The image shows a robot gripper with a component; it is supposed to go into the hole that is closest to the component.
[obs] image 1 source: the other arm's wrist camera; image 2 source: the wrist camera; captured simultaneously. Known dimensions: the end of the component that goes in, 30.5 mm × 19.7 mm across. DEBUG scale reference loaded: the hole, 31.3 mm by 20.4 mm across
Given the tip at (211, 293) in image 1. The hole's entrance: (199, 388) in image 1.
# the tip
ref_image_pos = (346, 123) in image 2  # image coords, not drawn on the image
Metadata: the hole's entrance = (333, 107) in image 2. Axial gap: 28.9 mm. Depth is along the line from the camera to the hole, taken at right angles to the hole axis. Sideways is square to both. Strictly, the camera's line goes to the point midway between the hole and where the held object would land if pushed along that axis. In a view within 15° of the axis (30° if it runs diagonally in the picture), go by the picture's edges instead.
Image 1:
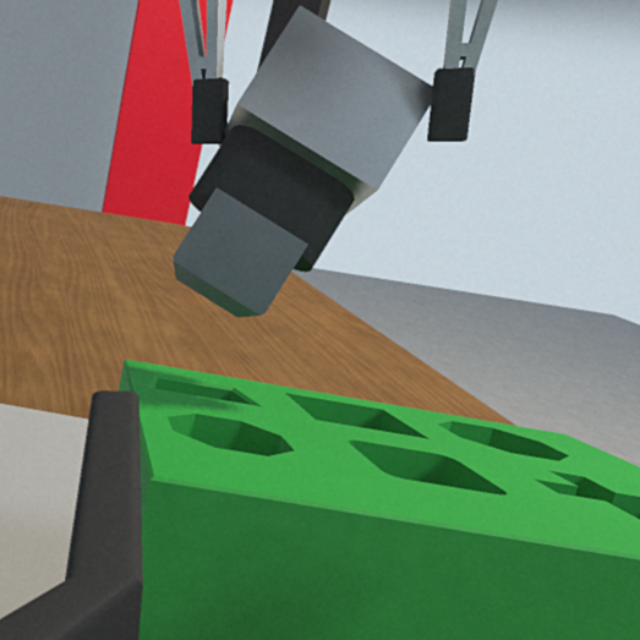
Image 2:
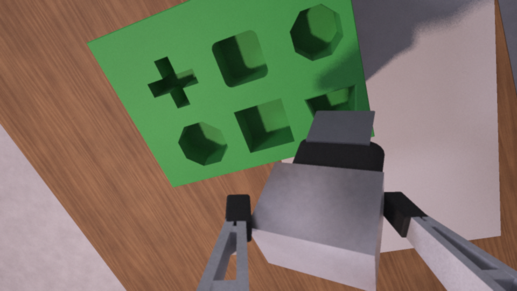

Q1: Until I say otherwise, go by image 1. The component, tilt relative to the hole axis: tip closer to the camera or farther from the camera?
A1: closer
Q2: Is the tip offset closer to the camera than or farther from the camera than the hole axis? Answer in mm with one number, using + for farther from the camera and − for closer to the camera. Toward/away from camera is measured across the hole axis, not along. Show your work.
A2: Image 1: tip at (211, 293), hole at (199, 388)
Image 2: tip at (346, 123), hole at (333, 107)
Let g be the gap along the axis, d the offset away from image 1's camera, and s the offset to the right in image 1
s ≈ -2.3 mm
In image 1 it looks 28.1 mm out along the axis: 0.98 g + 0.19 d = 28.1
In image 2 it looks 11.2 mm out along the axis: 0.4 g + 0.86 d - 0.32 s = 11.2
Solving: g = 28.9 mm, d = -1.3 mm
Answer: -1.3
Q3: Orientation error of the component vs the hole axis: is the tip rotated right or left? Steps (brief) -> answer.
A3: Tip at (211, 293)
50 mm back along its center line: (299, 154)
If it were straight, that would be at (246, 119)
The difference has a component of 60.3 px right
At about 3.48 px/mm, that's 60.3 / 3.48 = 17.3 mm
Its tail end leans asin(17.3 / 50) = 20° that way, so its tip points left
Answer: left
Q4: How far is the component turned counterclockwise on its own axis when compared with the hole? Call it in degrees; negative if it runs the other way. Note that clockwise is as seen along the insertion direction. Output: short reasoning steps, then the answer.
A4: Across its tip, its midline runs from (170, 268) to (252, 319)
Matched to the hole, that would run from (171, 267) to (250, 319)
So it's rolled about 6° clockwise
Answer: -6
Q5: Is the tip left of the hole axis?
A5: yes
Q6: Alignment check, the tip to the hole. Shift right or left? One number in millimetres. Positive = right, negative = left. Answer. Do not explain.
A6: 2.3
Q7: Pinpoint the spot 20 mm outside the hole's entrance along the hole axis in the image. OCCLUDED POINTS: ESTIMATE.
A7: (213, 324)
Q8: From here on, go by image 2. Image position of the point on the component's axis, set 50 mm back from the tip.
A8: (327, 197)
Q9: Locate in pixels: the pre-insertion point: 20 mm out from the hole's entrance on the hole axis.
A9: (339, 119)
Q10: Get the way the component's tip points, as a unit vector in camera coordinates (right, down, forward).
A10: [0.36, -0.71, 0.61]
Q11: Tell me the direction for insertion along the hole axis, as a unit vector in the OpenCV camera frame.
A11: [0.07, -0.48, 0.87]
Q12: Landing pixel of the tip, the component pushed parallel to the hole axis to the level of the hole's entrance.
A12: (337, 105)
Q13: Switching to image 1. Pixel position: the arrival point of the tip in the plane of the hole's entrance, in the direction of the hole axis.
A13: (192, 387)
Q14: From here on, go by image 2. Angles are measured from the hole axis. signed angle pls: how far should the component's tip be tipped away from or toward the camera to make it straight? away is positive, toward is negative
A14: +8°
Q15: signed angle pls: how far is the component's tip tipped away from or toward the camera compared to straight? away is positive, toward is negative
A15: -8°
